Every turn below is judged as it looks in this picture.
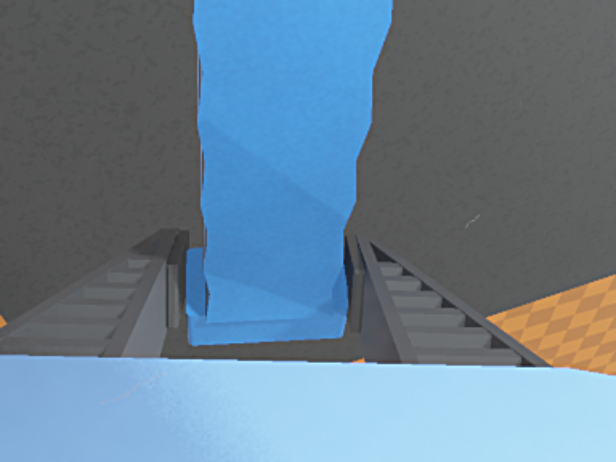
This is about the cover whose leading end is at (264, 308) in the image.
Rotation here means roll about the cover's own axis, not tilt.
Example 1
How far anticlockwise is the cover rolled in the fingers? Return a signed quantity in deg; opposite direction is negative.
5
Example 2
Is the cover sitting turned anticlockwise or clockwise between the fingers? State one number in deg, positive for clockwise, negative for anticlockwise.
-5
